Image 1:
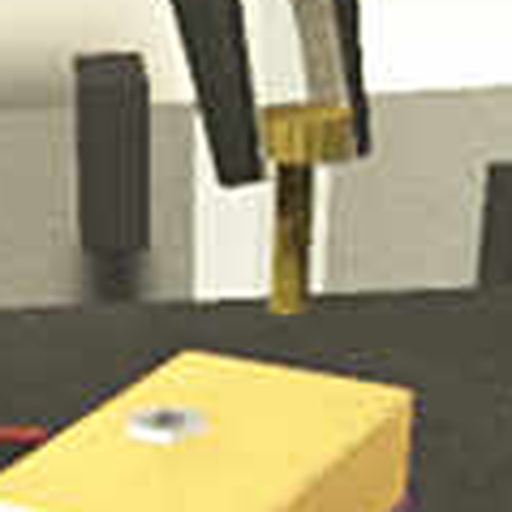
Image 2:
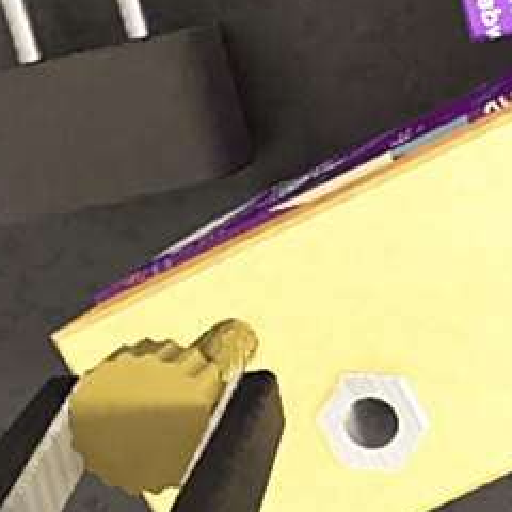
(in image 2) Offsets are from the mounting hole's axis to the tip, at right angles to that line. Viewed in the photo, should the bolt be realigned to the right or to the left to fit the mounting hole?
Right
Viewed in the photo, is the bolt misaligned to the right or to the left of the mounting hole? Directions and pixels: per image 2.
Left
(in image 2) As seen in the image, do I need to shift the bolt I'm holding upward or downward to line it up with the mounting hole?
downward
